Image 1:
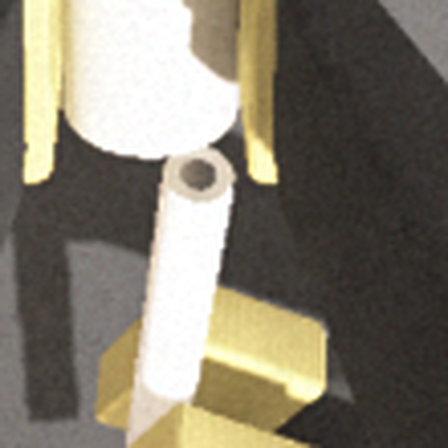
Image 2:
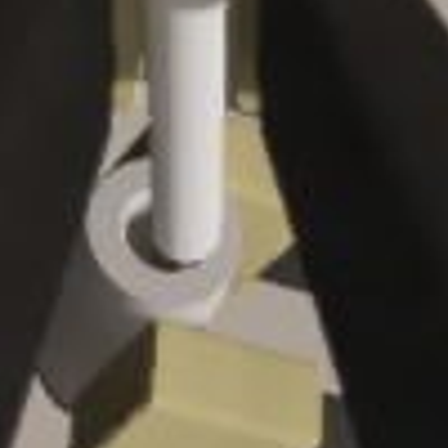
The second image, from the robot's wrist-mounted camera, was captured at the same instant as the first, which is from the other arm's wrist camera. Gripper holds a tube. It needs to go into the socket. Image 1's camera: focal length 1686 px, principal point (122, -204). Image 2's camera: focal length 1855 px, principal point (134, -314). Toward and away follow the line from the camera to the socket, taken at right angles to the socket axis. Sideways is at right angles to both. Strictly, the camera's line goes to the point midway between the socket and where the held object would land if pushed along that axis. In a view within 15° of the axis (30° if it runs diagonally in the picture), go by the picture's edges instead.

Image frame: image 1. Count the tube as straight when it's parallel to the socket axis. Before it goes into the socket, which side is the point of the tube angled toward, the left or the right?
It's angled toward the right.
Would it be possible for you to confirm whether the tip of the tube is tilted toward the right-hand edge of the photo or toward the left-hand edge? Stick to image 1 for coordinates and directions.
It is tilted toward the right-hand edge.
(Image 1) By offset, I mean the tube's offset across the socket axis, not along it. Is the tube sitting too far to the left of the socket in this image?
No
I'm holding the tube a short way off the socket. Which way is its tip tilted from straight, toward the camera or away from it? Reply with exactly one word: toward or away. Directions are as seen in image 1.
toward
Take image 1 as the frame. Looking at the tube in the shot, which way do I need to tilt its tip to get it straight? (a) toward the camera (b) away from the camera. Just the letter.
b
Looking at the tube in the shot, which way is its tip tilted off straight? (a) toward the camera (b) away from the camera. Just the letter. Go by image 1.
a
